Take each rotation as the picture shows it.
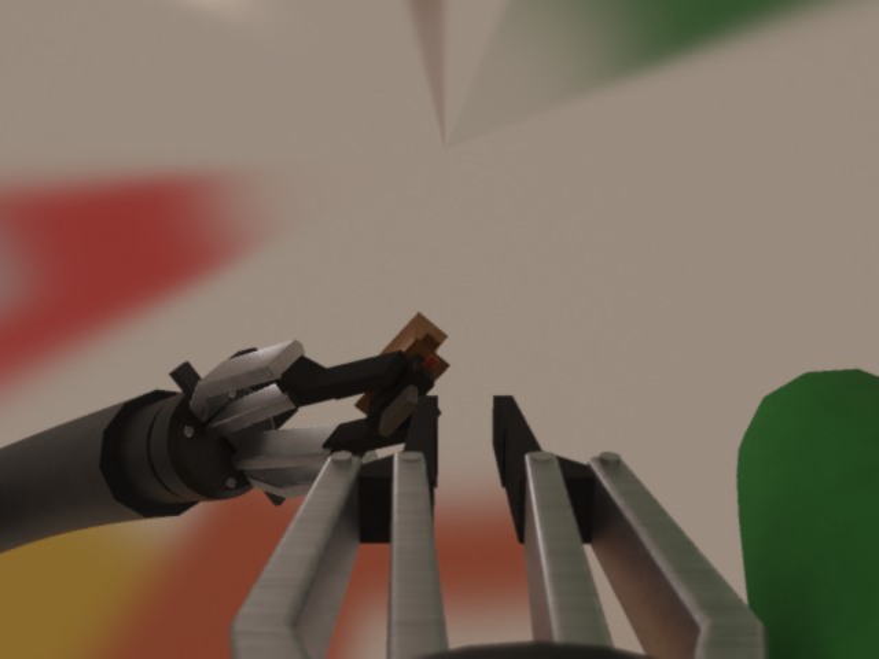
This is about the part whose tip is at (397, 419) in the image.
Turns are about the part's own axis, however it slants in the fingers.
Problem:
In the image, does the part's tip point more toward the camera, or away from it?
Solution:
toward
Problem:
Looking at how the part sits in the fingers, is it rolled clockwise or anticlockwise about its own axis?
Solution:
anticlockwise
